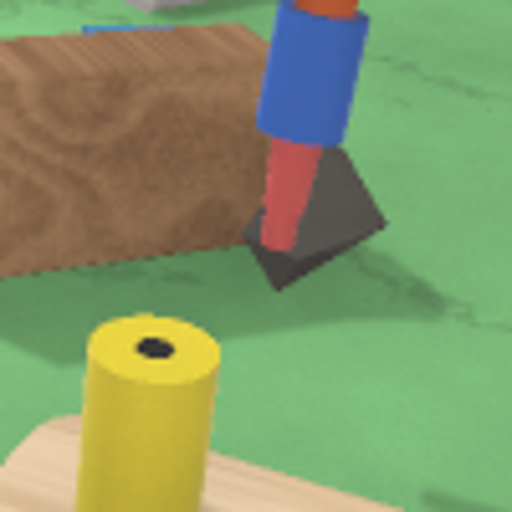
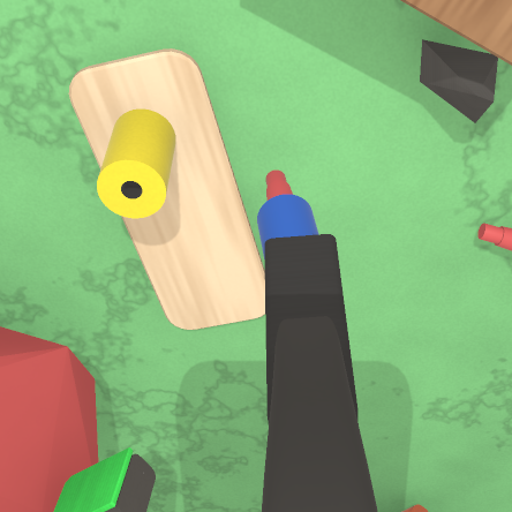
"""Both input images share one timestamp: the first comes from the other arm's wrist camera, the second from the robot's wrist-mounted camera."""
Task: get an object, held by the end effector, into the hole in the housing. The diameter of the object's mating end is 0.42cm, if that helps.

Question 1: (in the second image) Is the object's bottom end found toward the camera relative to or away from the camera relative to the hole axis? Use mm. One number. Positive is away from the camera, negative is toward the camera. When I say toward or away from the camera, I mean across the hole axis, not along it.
-8
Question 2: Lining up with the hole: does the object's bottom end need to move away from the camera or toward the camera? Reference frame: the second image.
Away
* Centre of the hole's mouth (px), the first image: (155, 348)
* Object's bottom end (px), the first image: (276, 244)
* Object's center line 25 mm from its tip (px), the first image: (316, 47)
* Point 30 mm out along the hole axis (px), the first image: (183, 89)
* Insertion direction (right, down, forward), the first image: [-0.11, 0.87, 0.48]
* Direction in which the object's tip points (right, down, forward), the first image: [-0.17, 0.91, 0.38]
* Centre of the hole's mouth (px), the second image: (131, 190)
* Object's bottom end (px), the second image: (275, 178)
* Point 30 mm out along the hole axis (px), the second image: (109, 279)
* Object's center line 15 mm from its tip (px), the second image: (285, 219)
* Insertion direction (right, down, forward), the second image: [-0.02, -0.66, 0.75]
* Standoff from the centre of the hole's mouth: 1 mm
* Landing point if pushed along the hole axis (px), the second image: (275, 176)
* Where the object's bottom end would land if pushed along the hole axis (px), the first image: (275, 249)
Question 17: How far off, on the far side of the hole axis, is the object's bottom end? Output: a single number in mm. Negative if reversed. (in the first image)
+28
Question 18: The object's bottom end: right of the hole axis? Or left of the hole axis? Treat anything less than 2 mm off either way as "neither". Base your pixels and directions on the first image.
Right
